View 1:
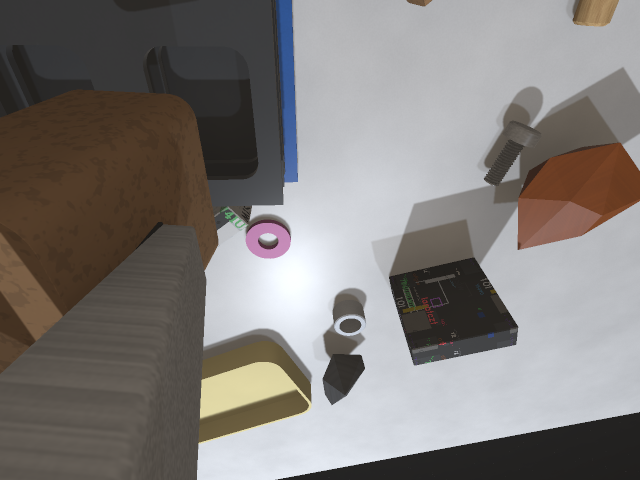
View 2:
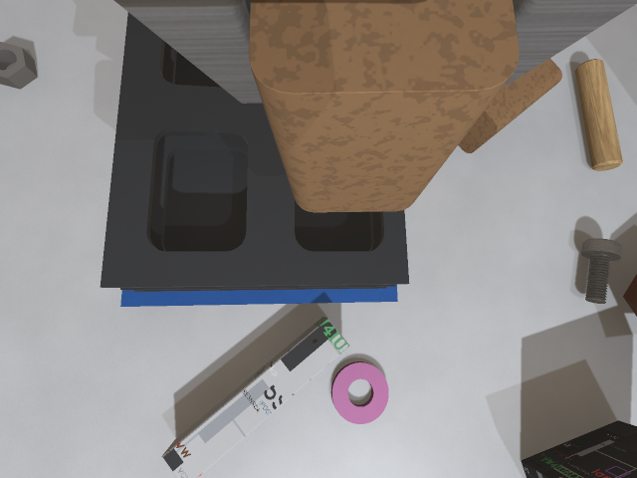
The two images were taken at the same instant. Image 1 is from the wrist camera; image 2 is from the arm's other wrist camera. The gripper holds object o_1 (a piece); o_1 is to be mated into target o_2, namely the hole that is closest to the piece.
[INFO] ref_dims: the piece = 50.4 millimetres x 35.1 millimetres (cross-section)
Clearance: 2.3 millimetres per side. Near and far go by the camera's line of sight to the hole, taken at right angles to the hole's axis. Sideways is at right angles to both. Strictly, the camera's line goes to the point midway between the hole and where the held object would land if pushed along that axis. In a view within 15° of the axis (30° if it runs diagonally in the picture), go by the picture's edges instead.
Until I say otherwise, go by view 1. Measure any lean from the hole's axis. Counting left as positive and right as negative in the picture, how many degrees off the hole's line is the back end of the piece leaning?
8°
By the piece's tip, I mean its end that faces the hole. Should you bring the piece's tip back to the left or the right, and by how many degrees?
The left, 8°
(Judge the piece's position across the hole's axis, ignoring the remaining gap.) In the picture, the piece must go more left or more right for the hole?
More right
